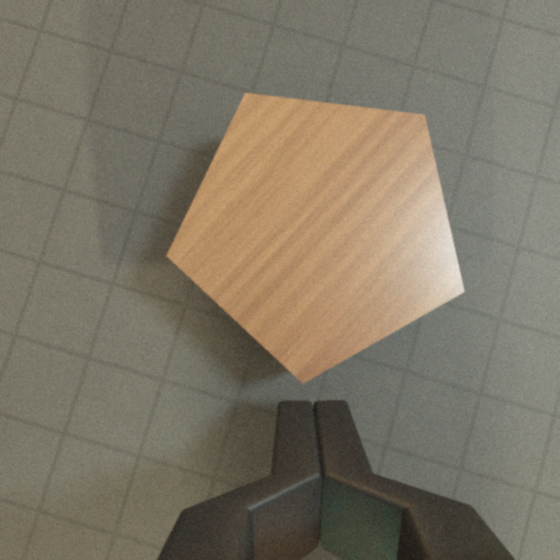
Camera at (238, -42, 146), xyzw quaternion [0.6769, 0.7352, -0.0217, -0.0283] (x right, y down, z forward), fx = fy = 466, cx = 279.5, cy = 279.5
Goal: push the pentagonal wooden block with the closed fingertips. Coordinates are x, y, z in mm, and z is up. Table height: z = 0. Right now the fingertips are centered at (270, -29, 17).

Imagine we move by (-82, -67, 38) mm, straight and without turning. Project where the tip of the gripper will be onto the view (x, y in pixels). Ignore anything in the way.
(25, 41)

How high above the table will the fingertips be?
56 mm

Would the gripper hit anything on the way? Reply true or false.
true
